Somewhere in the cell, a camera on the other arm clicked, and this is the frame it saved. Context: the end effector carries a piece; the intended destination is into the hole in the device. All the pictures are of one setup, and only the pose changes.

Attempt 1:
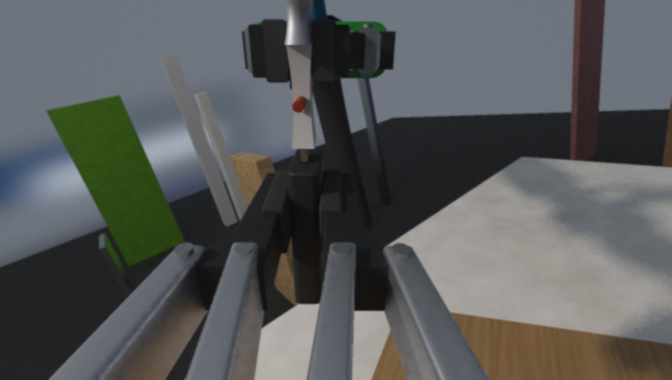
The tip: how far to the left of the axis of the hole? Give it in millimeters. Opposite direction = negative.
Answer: 0.0
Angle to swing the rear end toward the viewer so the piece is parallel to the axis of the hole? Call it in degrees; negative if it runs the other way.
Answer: 0
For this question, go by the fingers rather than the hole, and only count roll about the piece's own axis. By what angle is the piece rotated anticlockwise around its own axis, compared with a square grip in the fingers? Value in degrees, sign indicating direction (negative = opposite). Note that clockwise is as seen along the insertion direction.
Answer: 0
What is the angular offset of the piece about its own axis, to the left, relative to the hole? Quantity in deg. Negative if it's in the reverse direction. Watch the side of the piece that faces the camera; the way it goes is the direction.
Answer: 0

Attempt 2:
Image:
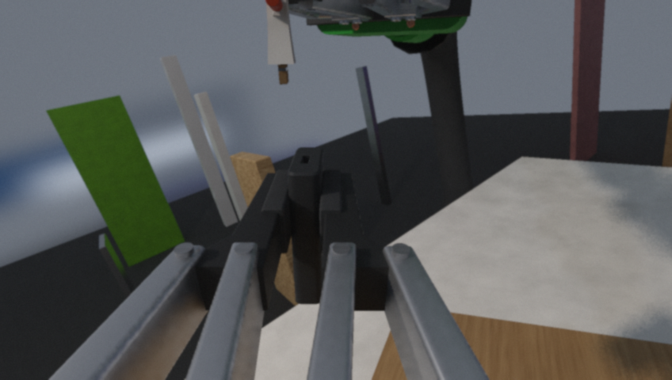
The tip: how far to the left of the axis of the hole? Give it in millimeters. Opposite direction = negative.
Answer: 6.0
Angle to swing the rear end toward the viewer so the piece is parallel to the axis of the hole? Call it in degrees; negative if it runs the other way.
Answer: 0
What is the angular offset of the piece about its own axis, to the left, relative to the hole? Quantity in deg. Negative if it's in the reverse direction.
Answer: -4

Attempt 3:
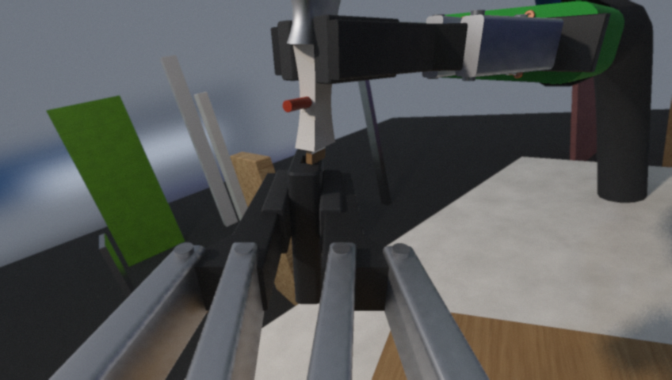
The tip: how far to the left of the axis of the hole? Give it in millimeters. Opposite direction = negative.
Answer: -3.8
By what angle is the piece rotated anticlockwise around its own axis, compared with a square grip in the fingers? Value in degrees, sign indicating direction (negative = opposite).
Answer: 21
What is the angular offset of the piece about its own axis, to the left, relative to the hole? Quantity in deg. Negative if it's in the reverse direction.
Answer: 28

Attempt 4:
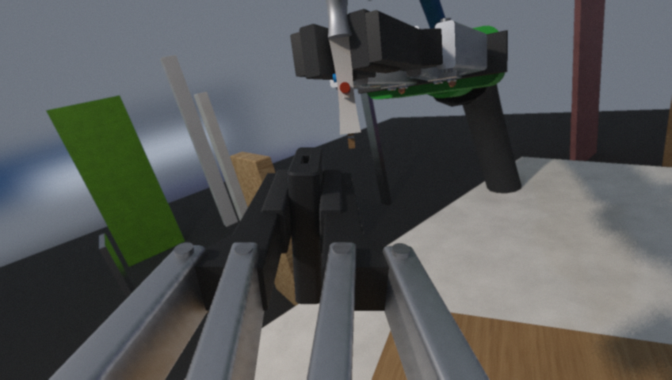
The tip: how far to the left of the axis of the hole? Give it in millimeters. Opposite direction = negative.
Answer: -17.8
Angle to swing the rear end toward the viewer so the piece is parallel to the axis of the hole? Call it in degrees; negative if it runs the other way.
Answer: 10
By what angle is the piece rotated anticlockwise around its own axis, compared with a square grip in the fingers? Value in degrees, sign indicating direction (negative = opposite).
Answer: 26
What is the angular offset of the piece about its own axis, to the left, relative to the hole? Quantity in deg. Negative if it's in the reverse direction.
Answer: 3

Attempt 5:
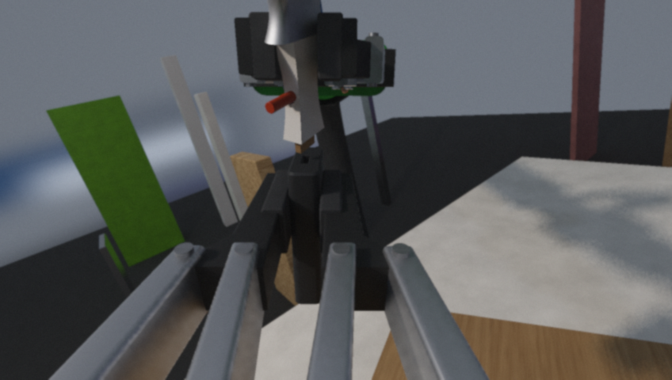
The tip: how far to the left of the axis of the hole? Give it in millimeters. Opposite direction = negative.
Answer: -0.1
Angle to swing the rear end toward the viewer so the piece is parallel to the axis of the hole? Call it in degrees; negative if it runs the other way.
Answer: -13
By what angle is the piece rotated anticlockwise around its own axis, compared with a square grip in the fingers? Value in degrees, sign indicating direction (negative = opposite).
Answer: -30
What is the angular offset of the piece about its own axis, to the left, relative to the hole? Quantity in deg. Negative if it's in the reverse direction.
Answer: 30

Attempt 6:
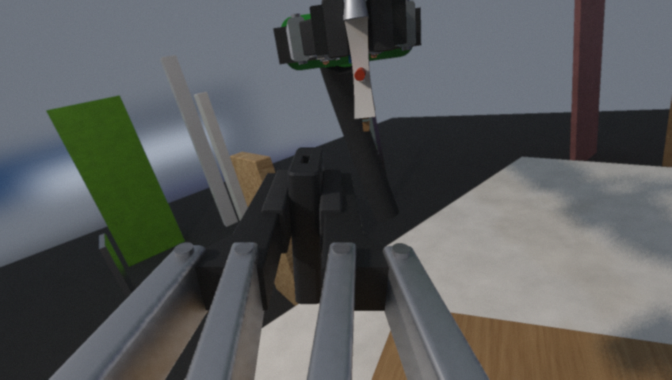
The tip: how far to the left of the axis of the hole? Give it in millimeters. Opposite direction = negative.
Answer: -23.4
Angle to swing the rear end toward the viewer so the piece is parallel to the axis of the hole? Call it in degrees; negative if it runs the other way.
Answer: 0
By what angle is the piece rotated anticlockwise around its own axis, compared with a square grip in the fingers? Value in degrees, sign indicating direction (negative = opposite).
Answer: -7
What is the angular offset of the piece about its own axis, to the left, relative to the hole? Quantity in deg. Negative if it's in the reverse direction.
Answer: 7

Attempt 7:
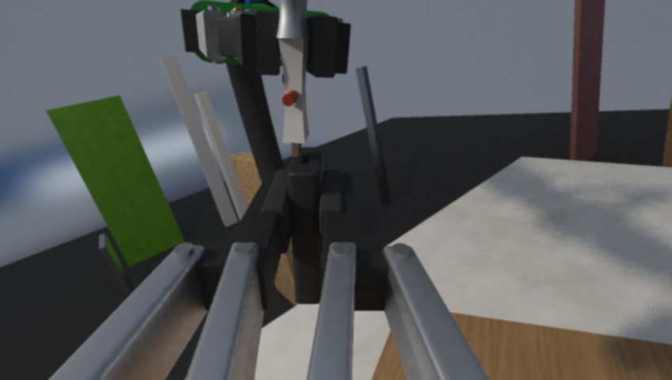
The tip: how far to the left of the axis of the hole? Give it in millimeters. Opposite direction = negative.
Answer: 3.1
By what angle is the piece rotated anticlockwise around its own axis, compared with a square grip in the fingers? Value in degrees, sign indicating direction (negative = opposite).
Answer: -17
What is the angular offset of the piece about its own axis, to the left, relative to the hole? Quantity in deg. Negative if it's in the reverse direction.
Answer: 1

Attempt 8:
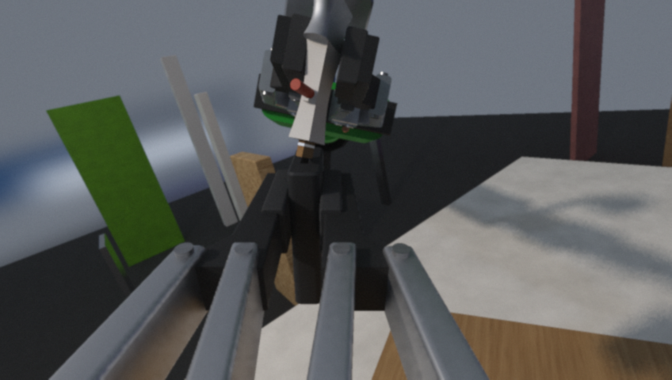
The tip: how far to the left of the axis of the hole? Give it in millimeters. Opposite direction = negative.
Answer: 0.5
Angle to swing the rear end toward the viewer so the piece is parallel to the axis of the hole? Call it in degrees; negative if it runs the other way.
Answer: 17
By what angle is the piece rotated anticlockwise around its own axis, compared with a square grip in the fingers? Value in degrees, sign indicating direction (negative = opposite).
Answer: -20
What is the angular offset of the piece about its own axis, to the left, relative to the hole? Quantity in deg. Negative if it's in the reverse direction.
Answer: 20
